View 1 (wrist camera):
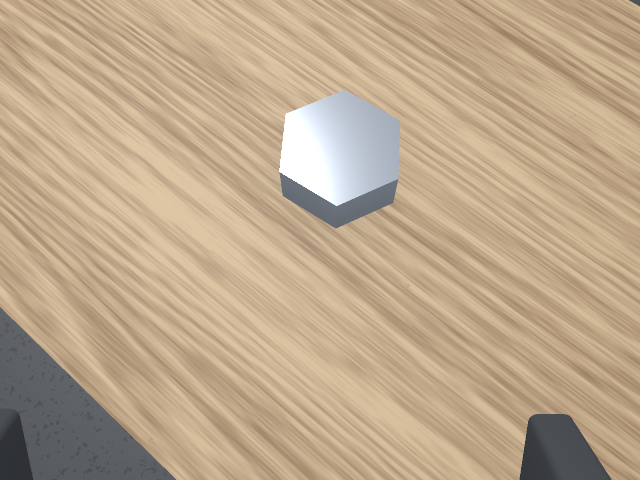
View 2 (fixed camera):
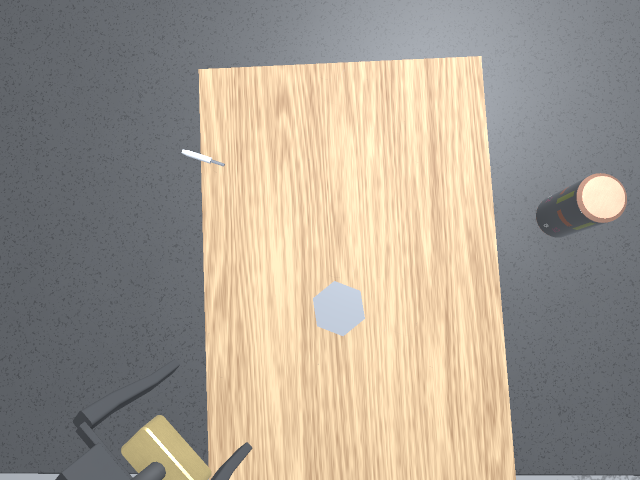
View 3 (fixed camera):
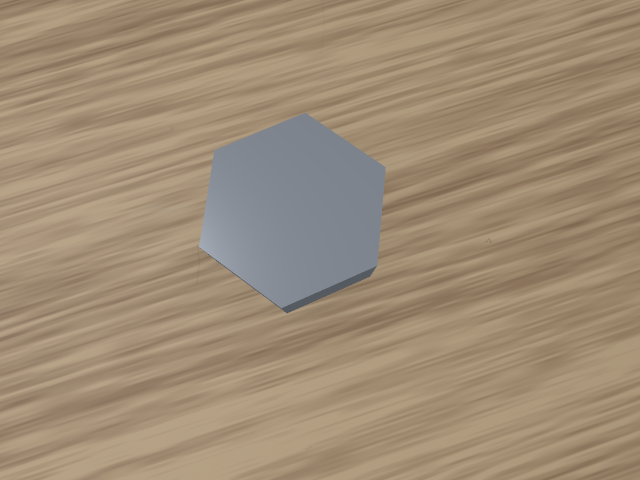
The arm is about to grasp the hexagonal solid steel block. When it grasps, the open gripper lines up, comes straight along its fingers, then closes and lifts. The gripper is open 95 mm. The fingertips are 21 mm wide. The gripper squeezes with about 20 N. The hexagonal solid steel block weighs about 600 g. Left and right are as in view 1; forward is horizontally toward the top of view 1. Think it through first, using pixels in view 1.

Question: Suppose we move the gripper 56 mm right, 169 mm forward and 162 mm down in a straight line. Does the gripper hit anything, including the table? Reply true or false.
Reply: Path of the gripper's tip: [274, 456] to [412, 143]
Height above the table: 172 mm to 10 mm
After 206 mm, a finger hits the hexagonal solid steel block at [295, 181].
Answer: true
